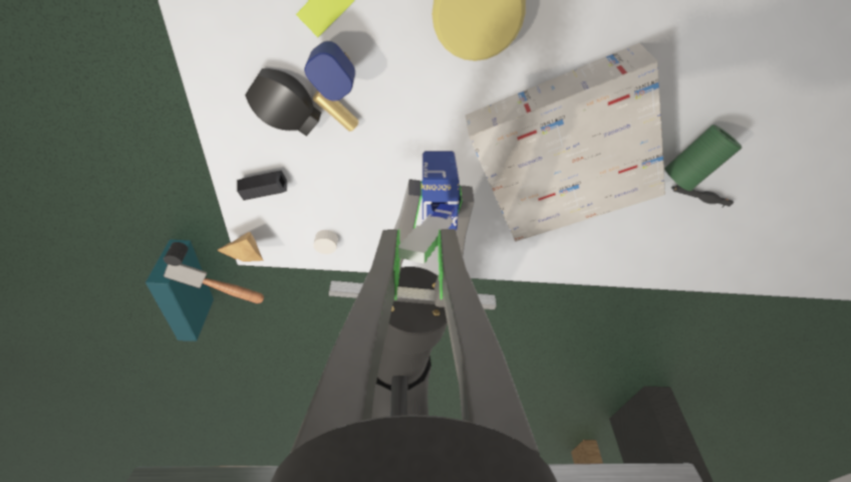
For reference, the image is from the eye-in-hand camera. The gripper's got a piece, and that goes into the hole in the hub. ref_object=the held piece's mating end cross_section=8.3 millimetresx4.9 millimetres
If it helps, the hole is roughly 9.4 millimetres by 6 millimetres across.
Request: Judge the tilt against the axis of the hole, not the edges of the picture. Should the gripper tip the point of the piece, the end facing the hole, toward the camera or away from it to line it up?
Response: Toward the camera
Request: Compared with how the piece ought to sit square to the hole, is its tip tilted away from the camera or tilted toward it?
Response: Away from the camera
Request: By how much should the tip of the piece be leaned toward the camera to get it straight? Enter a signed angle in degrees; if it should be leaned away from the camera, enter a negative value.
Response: 5°
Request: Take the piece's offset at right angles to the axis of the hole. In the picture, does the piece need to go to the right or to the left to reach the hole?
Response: It needs to go to the left.
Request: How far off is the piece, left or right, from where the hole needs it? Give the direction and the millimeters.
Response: 4.6 mm right
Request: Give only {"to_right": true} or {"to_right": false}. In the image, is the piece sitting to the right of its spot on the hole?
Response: {"to_right": true}
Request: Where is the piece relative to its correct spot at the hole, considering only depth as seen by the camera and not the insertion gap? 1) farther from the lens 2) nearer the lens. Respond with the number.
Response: 2
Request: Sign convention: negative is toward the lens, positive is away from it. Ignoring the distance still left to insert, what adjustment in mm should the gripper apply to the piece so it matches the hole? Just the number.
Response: 2.1
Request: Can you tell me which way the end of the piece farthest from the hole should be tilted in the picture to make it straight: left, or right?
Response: Right
